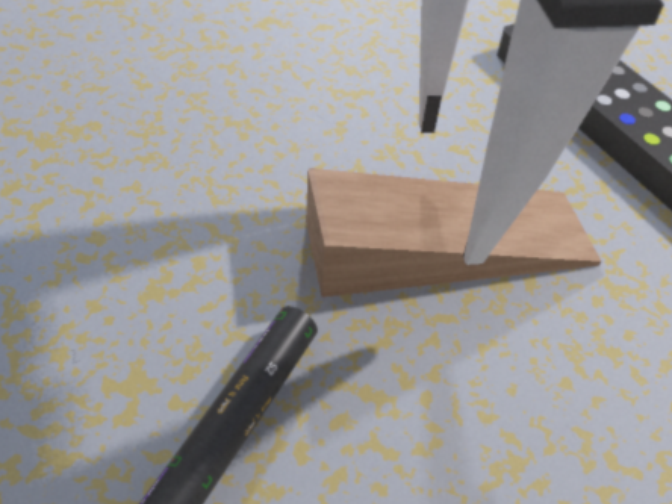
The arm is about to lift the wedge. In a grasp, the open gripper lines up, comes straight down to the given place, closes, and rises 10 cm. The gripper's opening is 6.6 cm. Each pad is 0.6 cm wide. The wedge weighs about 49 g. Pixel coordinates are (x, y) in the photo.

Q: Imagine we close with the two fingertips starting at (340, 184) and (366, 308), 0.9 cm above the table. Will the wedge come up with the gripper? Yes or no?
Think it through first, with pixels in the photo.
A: Way in: clear.
The fingers overlap it by 1.9 cm from their tips.
Width at the pads: 4.0 cm
Once gripped, the pads press on it head-on.
Weight: about 49 g
Center of mass: (417, 230), 2.8 cm horizontally from the middle of where it's gripped
The pads can hold that.
Answer: Yes
